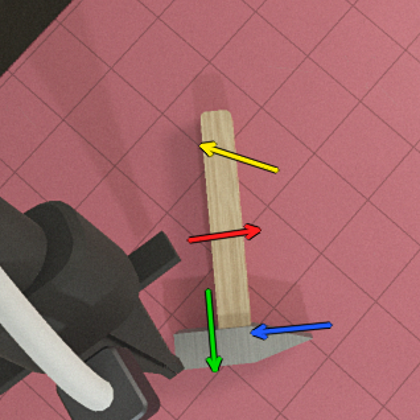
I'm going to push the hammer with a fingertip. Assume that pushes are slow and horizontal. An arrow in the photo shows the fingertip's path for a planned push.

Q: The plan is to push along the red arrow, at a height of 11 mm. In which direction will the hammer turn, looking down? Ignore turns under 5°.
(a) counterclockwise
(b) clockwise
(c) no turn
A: b
